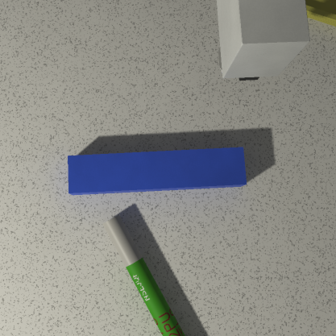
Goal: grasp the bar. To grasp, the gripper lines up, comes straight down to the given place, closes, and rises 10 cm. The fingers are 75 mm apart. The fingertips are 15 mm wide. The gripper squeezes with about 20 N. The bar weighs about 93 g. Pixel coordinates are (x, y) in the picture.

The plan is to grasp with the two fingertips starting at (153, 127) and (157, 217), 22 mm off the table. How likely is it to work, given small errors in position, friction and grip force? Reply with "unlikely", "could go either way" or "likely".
could go either way
